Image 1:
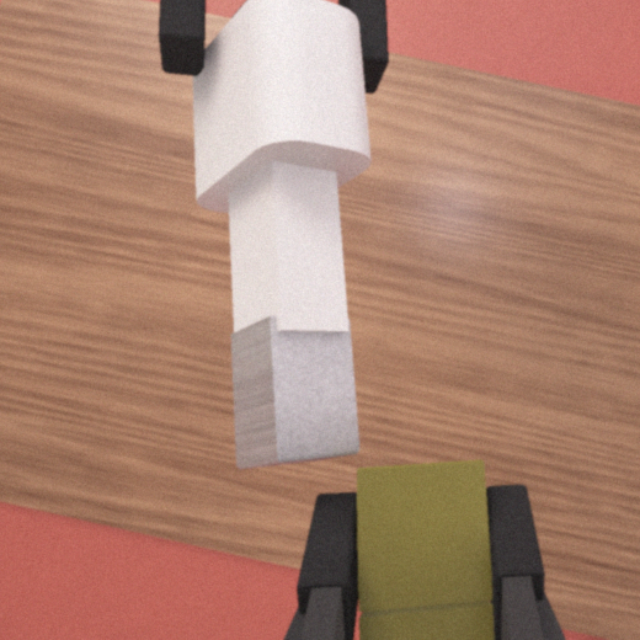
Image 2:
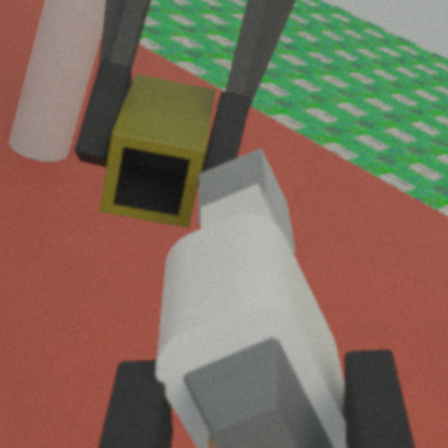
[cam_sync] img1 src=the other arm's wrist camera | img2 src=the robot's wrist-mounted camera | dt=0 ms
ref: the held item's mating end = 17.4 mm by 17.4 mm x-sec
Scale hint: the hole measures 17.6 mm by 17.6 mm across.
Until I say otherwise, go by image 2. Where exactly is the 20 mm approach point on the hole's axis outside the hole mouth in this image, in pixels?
(140, 221)
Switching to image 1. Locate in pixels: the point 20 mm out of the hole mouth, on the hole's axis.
(416, 372)
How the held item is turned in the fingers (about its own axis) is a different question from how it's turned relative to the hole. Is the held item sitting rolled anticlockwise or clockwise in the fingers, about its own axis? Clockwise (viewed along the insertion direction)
Anticlockwise
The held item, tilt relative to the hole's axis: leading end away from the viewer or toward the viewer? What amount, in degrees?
Away, 4°
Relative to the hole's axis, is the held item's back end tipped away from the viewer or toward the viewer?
Toward
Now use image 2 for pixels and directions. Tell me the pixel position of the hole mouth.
(151, 182)
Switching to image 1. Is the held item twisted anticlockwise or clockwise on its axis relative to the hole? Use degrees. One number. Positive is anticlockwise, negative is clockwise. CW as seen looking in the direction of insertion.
35
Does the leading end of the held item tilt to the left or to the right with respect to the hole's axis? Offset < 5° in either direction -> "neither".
neither
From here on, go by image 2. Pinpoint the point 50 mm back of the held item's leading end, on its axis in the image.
(251, 288)
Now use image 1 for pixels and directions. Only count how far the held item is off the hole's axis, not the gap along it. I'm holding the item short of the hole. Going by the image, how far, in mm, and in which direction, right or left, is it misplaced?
24.0 mm, left
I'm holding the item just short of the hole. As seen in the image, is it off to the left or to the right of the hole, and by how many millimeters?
To the left, 24.0 mm
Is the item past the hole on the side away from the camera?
No
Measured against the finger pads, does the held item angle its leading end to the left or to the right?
Right
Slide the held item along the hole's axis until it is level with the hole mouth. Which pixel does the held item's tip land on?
(298, 474)
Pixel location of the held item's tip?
(298, 461)
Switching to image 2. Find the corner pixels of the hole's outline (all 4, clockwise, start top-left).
(123, 146), (190, 159), (178, 216), (112, 204)
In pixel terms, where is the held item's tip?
(243, 187)
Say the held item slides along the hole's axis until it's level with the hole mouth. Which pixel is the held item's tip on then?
(244, 182)
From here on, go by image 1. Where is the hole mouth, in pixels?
(419, 468)
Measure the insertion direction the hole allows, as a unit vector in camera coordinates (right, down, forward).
[0.07, 0.95, -0.31]
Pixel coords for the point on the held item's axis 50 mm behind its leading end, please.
(283, 220)
